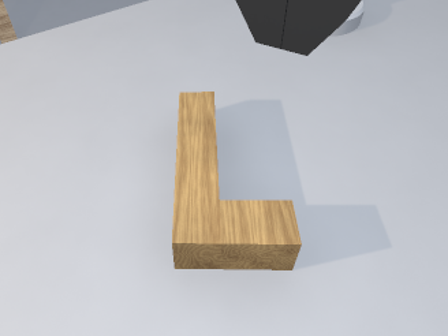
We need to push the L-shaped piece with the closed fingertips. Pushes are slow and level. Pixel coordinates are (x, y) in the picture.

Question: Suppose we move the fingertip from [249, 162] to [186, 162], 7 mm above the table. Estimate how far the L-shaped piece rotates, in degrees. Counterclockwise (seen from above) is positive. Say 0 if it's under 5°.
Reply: 32
